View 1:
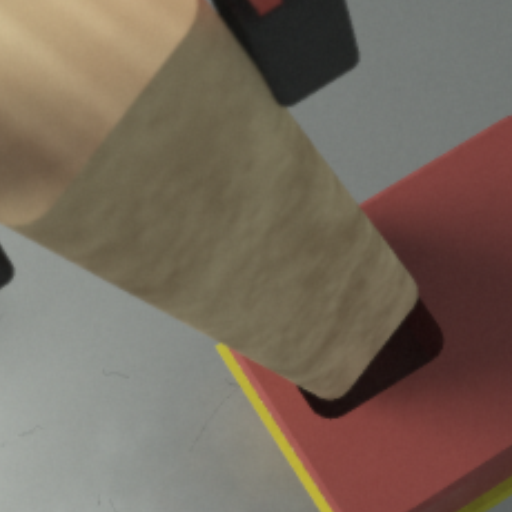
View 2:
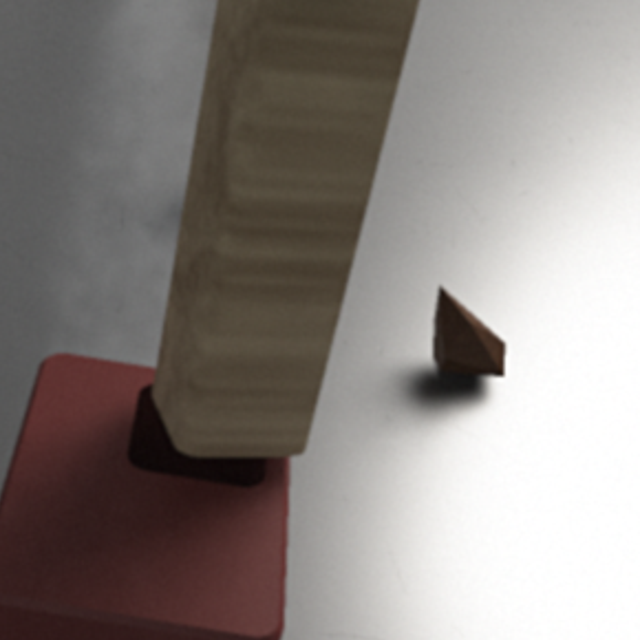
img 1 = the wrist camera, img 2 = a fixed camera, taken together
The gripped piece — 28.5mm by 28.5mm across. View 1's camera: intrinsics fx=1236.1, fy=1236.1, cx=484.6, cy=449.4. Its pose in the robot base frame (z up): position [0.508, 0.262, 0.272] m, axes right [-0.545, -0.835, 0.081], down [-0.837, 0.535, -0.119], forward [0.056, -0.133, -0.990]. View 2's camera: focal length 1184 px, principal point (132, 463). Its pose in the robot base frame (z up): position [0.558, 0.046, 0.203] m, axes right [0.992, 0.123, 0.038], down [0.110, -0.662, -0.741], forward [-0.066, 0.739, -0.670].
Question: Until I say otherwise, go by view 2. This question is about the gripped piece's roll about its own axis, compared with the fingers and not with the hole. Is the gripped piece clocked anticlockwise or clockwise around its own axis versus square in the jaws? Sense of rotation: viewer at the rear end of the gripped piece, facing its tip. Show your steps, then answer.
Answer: Across its tip, its midline runs from (163, 419) to (289, 420)
Square in the fingers, that would run from (161, 408) to (293, 431)
So it's rolled about 18° anticlockwise
Answer: Anticlockwise

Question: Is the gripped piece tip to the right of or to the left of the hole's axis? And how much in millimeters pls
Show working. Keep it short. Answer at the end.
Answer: Tip at (227, 420), hole at (199, 433)
Gap along the axis ≈ 3.2 mm
Pushed straight in, it lands at (224, 431)
Its miss has a component of 23.8 px to the right
Scale that way ≈ 4.67 px/mm
Offset = 23.8 / 4.67 = 5.1 mm
Answer: 5.1 mm right

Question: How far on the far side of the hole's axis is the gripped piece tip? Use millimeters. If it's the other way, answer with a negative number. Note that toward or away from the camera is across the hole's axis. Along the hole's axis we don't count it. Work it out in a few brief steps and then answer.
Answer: View 2: tip at (227, 420), hole at (199, 433)
View 1: tip at (322, 303), hole at (347, 325)
Let g be the gap along the axis, d the offset away from view 2's camera, and s the offset to the right in view 2
s ≈ 5.1 mm
In view 2 it looks 3.9 mm out along the axis: 0.76 g + 0.65 d - 0.01 s = 3.9
In view 1 it looks -3.7 mm across the axis (right is positive): -0.96 d - 0.27 s = -3.7
Solving: g = 3.1 mm, d = 2.4 mm
Answer: 2.4

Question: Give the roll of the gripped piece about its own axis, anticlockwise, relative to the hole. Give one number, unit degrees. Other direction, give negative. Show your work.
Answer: Across its tip, its midline runs from (163, 419) to (289, 420)
Matched to the hole, that would run from (161, 408) to (293, 431)
So it's rolled about 18° anticlockwise
Answer: 18

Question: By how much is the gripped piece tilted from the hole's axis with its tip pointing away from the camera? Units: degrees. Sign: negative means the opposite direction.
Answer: -10

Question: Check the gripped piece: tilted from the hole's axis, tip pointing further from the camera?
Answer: No
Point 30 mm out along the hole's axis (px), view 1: (335, 275)
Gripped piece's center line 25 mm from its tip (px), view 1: (287, 273)
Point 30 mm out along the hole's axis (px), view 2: (222, 319)
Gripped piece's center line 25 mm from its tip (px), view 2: (249, 314)
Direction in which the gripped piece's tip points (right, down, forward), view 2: [-0.14, 0.83, 0.53]
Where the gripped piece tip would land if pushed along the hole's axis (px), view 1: (323, 308)
